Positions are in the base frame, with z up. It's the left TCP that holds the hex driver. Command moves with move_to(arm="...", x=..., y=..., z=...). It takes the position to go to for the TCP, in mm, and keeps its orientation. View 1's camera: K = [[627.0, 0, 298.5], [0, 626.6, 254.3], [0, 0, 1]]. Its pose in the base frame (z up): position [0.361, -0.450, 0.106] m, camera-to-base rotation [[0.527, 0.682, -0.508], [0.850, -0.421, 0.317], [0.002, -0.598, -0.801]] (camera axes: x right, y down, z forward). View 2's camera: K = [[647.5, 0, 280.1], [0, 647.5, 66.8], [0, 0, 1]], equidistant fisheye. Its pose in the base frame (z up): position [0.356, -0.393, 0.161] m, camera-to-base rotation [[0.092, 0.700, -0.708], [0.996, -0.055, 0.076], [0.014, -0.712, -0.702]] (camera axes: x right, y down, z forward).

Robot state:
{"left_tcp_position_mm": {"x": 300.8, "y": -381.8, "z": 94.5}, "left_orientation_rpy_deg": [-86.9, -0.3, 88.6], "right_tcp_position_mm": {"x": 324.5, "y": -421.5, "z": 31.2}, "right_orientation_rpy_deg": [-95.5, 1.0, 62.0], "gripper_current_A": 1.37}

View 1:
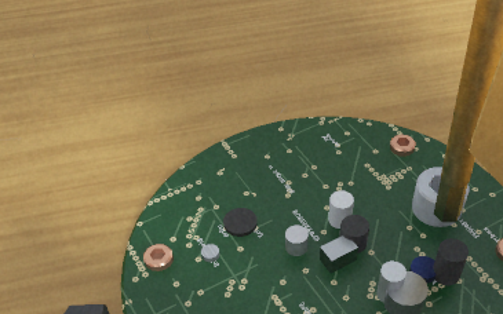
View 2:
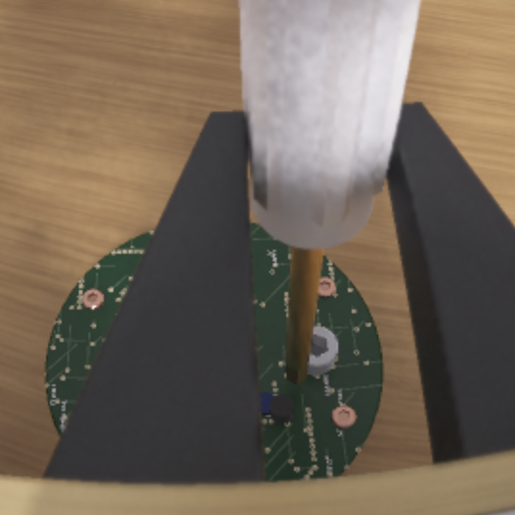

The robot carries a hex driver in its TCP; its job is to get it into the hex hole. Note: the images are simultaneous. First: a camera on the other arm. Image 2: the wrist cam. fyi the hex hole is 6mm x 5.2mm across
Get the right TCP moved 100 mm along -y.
move_to(arm="right", x=324.5, y=-521.5, z=31.2)
